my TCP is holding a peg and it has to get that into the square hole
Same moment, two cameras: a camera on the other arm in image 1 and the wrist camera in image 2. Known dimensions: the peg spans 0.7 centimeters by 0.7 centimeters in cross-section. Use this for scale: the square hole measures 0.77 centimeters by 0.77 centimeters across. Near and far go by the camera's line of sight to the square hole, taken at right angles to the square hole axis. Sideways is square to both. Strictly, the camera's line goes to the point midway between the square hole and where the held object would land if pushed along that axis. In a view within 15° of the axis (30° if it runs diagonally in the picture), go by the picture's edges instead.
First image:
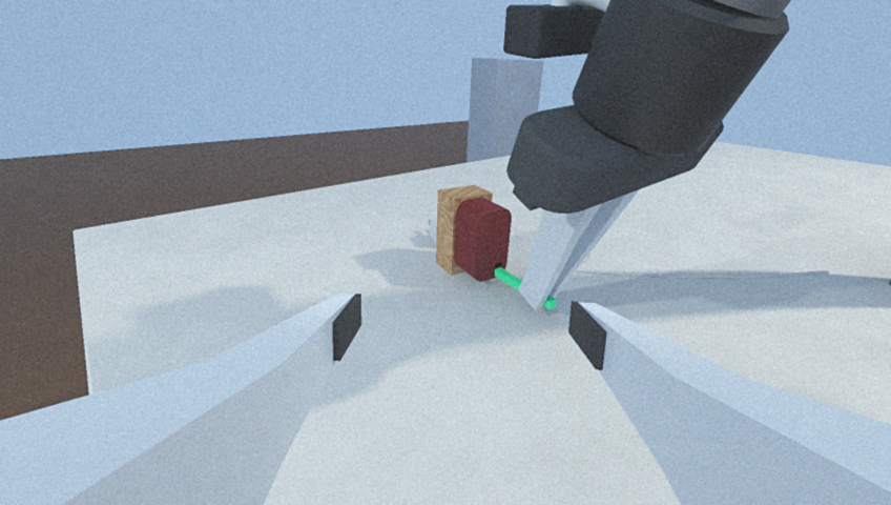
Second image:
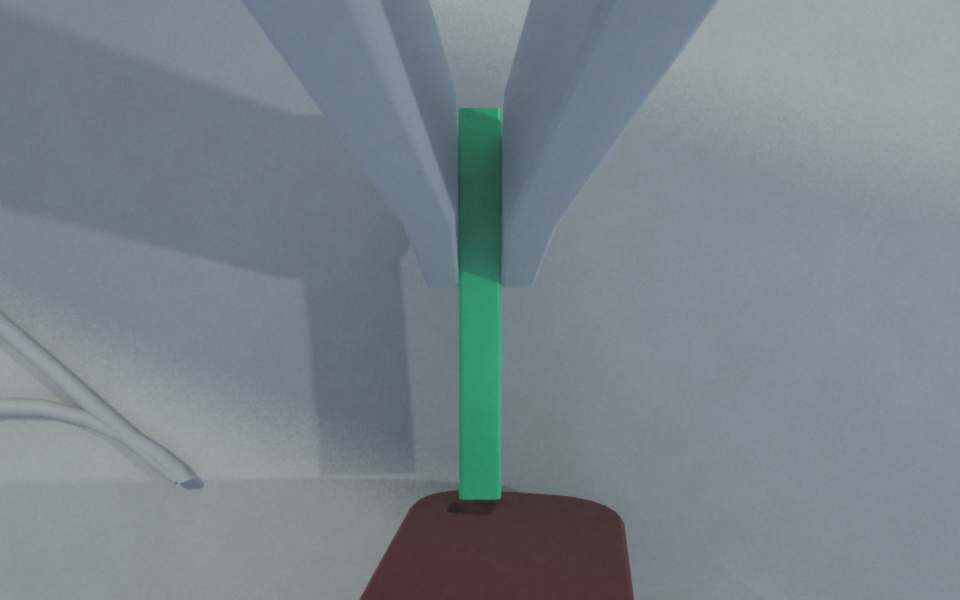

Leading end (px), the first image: (497, 271)
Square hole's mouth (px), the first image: (498, 267)
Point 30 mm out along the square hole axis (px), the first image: (520, 282)
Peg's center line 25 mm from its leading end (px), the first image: (517, 283)
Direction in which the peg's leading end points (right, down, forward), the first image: [-0.55, -0.33, 0.77]
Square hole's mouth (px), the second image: (470, 506)
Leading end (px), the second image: (479, 492)
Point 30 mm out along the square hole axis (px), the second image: (477, 329)
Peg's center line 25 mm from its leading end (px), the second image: (479, 348)
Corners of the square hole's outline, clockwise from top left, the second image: (451, 498), (495, 501), (491, 515), (444, 512)
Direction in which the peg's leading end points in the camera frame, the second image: [0.00, 0.99, 0.15]
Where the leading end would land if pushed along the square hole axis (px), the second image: (479, 500)
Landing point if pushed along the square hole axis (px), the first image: (496, 271)
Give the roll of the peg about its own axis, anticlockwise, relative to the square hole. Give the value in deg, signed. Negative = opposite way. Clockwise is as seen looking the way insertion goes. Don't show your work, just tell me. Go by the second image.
+6
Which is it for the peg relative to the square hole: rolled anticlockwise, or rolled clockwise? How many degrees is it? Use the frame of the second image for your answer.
6 degrees anticlockwise
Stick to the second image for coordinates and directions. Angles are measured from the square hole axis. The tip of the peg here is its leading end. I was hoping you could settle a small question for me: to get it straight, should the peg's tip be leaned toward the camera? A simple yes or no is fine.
Yes
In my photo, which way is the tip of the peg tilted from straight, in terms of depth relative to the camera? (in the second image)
Away from the camera
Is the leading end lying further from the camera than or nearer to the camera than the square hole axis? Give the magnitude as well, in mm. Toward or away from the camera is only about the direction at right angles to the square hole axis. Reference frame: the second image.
4 mm further
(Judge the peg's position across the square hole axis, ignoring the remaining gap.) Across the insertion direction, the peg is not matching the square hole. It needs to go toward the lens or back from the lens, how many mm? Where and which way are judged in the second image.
Toward the lens, 4 mm.
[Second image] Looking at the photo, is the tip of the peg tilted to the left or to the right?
To the right.
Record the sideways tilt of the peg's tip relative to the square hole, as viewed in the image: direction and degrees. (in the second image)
Right, 2°
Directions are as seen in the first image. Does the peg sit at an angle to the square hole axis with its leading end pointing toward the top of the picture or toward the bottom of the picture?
Down
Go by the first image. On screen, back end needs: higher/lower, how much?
Lower, 3°
